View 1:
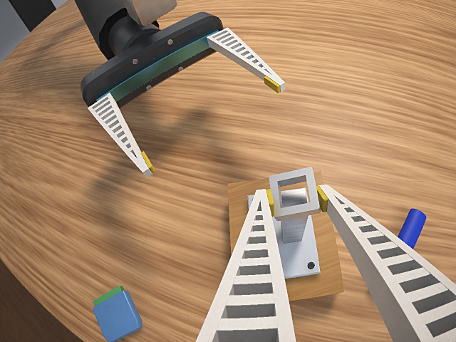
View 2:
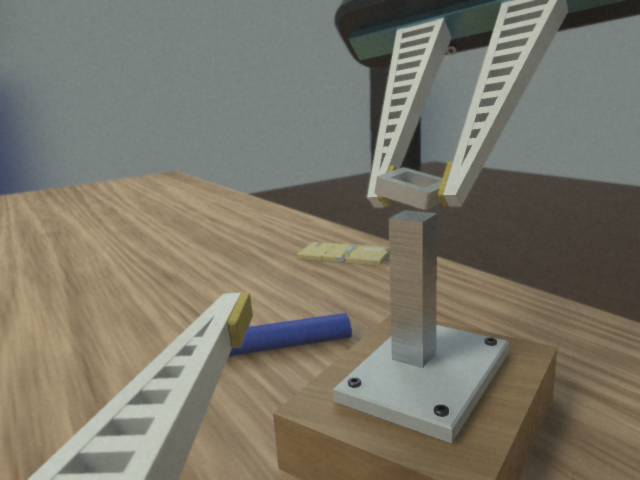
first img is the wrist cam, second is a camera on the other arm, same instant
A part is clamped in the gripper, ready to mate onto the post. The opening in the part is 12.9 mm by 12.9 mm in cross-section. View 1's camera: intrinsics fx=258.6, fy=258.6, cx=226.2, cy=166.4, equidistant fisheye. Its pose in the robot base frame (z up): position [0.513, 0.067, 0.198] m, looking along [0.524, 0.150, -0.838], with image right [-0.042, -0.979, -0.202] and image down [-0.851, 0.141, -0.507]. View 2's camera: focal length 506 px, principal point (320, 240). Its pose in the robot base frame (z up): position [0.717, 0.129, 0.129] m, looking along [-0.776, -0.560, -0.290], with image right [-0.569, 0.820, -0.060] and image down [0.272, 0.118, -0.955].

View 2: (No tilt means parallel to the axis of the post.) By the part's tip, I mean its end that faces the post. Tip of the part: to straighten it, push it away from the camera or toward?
Toward

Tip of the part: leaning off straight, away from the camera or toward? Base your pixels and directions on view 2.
Away

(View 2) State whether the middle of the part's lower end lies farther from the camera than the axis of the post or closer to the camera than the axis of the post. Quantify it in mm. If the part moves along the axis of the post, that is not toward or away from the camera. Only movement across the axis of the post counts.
0.7 mm farther

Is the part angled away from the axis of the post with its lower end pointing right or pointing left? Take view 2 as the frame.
left

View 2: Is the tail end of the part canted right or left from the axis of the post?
right
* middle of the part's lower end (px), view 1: (295, 196)
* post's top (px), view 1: (294, 201)
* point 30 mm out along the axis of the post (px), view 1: (296, 170)
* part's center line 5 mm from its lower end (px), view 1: (293, 192)
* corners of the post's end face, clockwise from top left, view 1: (279, 191), (304, 188), (309, 212), (282, 216)
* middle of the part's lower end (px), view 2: (412, 196)
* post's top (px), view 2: (413, 215)
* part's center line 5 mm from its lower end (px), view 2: (415, 182)
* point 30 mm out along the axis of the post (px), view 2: (412, 127)
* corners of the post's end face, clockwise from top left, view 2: (388, 218), (404, 210), (437, 213), (422, 222)
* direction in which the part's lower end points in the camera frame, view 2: [-0.11, 0.91, 0.40]
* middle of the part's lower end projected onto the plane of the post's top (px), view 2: (412, 215)
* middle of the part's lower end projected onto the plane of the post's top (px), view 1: (295, 202)

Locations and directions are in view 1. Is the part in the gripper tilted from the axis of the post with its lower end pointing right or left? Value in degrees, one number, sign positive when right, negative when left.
11.7

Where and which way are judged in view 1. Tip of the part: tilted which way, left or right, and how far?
11.7° to the right
